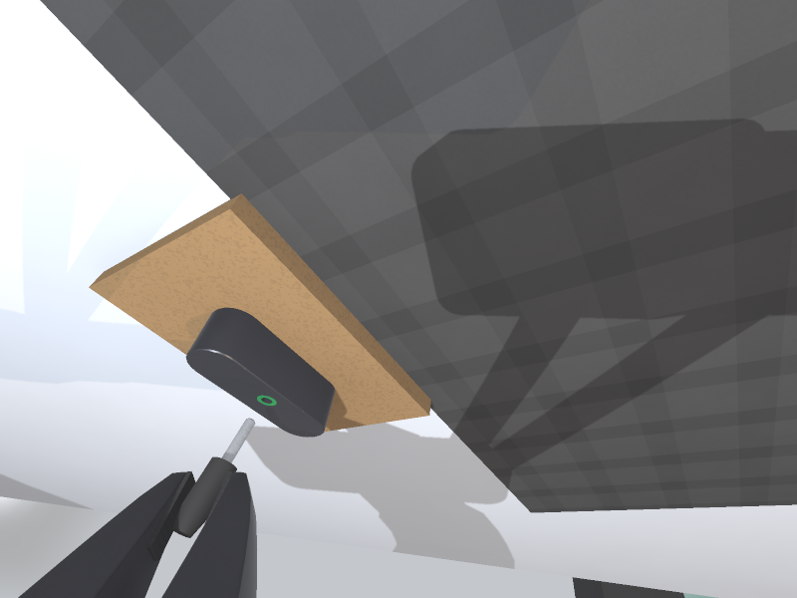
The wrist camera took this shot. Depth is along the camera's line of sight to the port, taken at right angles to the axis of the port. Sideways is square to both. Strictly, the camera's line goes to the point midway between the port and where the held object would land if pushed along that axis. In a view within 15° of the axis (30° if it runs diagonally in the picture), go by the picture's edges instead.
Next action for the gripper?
Swing the grasped banana plug's rear end 9.2 degrees right, pivoting on its leading end. Shift the grasped banana plug 2.7 mm right and 0.9 mm farther from the camera. Then guide it straight in.

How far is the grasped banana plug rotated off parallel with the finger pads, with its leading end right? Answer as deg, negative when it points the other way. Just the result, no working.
15.9

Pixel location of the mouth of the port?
(266, 400)

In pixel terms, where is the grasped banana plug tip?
(251, 420)

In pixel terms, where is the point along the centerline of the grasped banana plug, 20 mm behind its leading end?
(221, 469)

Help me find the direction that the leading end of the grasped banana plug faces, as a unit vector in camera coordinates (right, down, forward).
[0.27, -0.65, 0.71]

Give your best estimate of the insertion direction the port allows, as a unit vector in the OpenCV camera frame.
[0.13, -0.72, 0.68]

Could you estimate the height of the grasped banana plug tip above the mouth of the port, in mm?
9.9

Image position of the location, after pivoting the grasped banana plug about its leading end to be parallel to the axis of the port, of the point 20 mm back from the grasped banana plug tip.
(229, 472)
